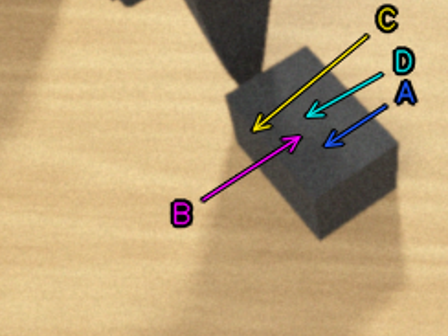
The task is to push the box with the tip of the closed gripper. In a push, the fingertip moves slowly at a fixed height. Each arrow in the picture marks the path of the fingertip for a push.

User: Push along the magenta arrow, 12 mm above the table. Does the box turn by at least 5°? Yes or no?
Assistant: Yes
